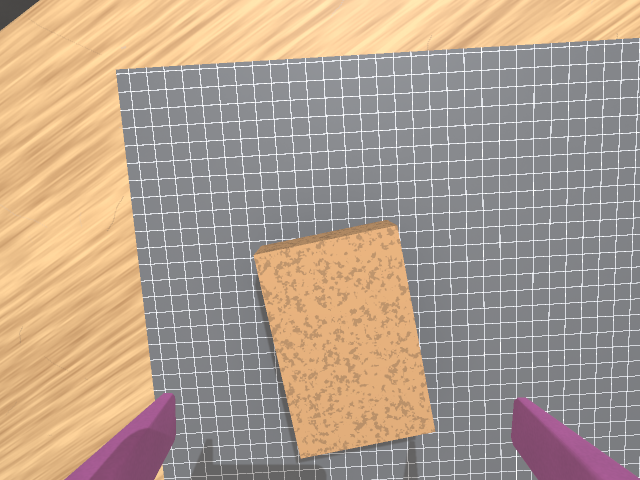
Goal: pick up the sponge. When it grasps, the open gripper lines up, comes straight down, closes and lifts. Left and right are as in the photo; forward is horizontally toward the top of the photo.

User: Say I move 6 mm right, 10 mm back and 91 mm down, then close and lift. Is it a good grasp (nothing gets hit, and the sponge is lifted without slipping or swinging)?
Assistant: Yes.

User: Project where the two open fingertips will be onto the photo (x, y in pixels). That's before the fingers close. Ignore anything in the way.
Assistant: [244, 337] and [442, 340]

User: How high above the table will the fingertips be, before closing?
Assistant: 5 mm

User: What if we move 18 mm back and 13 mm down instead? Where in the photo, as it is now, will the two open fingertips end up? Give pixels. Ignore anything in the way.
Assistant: [191, 444] and [493, 448]

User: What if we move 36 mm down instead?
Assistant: [205, 364] and [470, 368]

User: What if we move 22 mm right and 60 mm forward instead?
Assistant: [244, 215] and [601, 221]
